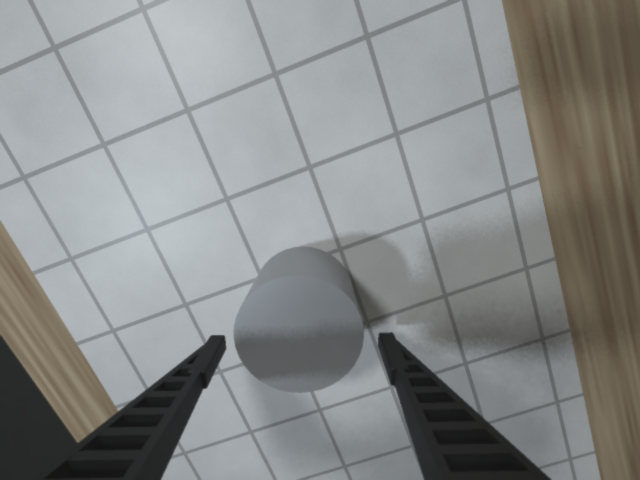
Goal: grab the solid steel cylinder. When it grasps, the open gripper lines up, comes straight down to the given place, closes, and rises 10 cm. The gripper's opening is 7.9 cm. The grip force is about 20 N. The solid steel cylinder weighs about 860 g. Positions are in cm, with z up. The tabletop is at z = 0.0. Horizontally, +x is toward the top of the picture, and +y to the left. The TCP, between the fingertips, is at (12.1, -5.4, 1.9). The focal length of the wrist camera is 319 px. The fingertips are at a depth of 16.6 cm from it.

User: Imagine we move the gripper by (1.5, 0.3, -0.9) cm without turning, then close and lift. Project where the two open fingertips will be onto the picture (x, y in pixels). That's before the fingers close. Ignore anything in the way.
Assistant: (224, 307) and (371, 304)

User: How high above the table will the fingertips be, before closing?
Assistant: 1.0 cm

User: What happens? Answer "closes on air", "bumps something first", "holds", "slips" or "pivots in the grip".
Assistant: holds
